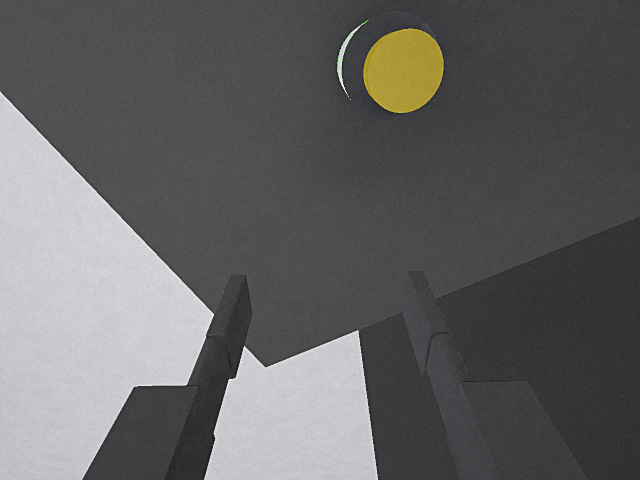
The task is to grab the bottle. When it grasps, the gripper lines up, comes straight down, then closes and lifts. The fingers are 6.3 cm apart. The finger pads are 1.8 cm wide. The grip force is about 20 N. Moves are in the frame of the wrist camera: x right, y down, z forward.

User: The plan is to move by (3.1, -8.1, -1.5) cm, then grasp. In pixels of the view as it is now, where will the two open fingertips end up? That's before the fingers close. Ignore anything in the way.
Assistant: (325, 80) and (498, 75)

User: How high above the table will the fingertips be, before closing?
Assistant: 10.0 cm

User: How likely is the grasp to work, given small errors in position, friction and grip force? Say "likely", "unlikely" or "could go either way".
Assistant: unlikely
